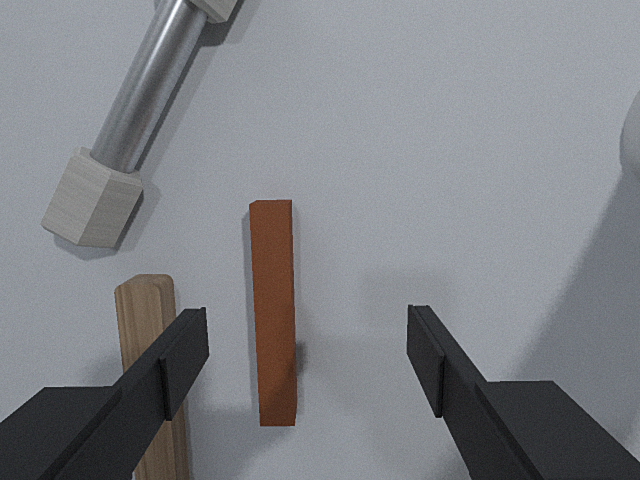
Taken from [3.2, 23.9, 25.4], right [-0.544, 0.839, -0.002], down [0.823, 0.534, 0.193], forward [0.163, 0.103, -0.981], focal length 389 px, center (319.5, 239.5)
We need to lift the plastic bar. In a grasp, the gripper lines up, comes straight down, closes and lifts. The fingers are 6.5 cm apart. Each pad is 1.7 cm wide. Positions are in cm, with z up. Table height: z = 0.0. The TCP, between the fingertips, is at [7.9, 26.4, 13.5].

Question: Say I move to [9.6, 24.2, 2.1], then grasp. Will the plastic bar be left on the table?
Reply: No
